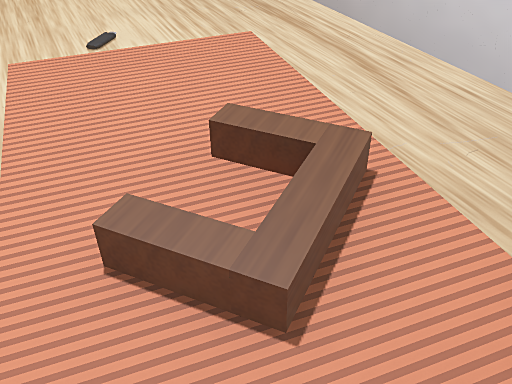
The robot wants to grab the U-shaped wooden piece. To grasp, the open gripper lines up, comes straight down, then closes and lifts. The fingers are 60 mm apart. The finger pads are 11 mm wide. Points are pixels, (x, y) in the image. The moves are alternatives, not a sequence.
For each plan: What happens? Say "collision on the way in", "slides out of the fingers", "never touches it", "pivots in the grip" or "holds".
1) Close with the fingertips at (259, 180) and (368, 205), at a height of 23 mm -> holds
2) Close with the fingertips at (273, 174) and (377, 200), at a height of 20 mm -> holds
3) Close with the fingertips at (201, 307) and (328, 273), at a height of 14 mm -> slides out of the fingers
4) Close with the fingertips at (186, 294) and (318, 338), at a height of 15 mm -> never touches it
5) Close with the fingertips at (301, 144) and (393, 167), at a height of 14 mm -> collision on the way in
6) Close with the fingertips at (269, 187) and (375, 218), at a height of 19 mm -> holds
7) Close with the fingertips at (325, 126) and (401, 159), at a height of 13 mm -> never touches it
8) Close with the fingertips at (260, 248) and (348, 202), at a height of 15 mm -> collision on the way in
